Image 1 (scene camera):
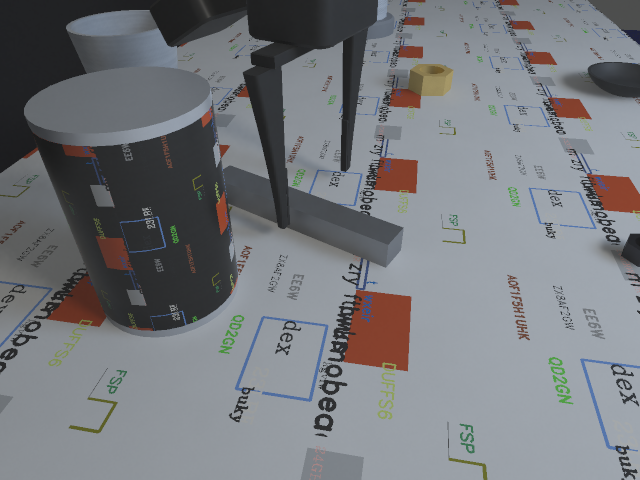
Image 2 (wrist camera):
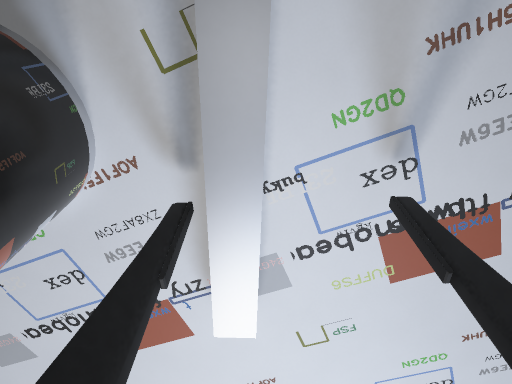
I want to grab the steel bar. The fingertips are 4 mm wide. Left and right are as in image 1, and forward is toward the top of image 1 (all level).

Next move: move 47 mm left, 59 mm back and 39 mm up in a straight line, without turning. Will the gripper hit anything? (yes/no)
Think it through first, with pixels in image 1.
Path of the gripper's tip: [317, 195] to [227, 193]
Height above the table: 10 mm to 49 mm
After 27 mm, a finger hits the can at [208, 84].
Answer: yes
